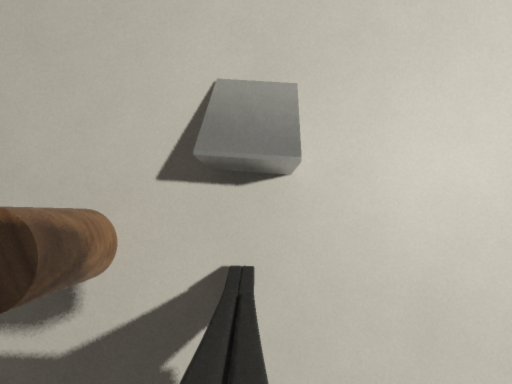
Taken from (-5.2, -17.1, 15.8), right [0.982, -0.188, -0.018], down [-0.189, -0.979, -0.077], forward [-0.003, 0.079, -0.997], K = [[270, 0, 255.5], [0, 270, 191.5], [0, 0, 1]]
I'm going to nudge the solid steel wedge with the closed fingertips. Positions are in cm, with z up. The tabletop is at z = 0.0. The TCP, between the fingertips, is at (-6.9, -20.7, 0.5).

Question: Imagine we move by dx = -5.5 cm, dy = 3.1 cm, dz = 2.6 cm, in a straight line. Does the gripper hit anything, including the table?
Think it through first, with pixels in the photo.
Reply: Path of the gripper's tip: (242, 281) to (109, 252)
Height above the table: 0.5 cm to 3.1 cm
Nothing is in the way.
Answer: No

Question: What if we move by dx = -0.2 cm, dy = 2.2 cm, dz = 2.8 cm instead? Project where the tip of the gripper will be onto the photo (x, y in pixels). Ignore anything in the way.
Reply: (224, 249)
